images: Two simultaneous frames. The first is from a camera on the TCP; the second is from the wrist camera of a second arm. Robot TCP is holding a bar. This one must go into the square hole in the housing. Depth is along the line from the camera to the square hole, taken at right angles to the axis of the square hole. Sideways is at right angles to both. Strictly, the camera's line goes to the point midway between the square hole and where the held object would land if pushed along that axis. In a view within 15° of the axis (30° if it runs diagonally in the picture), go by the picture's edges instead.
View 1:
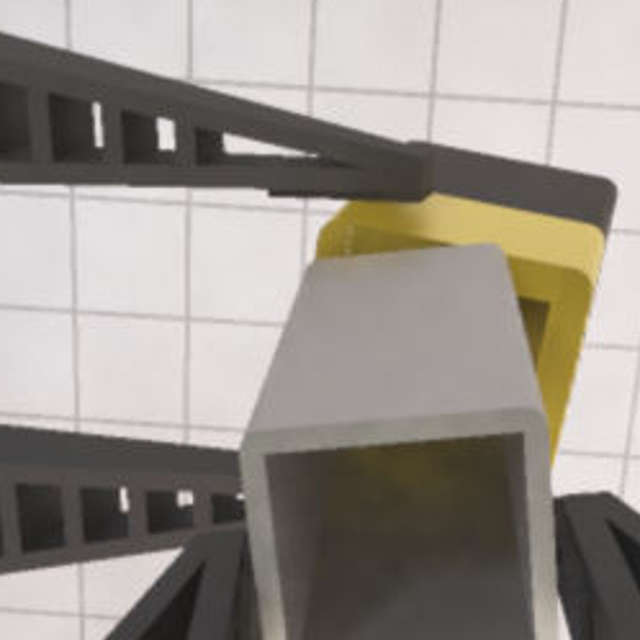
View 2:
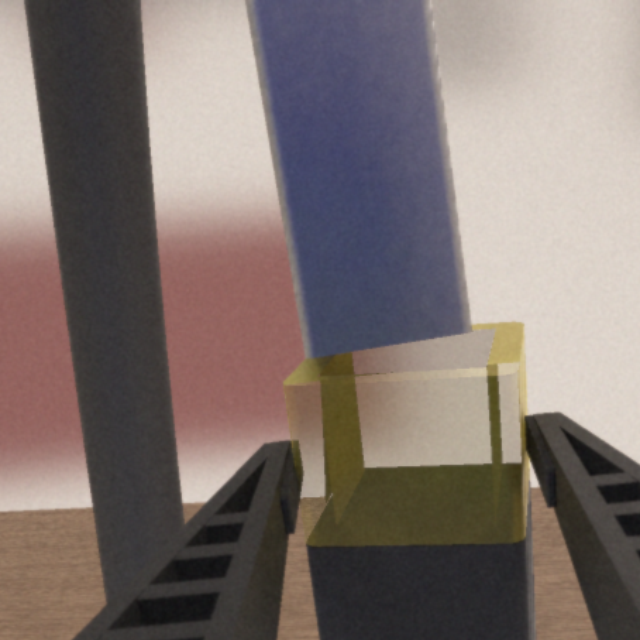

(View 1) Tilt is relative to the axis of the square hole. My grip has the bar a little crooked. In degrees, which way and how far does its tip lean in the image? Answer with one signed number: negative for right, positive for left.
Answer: 6°
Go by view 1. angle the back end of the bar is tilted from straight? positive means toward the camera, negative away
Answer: +7°
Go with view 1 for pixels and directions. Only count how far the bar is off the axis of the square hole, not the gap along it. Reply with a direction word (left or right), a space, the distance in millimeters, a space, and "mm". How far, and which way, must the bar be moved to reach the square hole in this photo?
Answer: right 3.2 mm
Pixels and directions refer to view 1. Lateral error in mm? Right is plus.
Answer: -3.2 mm
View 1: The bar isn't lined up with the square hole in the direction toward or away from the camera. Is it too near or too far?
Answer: Too near
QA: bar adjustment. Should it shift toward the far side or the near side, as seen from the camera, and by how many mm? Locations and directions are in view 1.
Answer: Far side, 2.3 mm
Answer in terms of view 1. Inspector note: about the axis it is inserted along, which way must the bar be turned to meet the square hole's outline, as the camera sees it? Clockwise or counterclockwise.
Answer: clockwise
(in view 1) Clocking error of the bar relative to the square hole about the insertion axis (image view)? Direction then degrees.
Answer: CCW 15 deg
